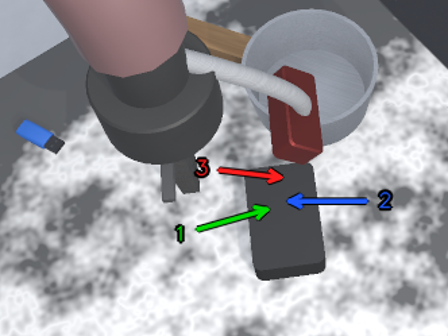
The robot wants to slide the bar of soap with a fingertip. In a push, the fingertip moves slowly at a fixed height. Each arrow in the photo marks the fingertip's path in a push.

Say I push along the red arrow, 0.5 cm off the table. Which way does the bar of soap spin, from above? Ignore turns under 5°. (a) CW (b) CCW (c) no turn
a
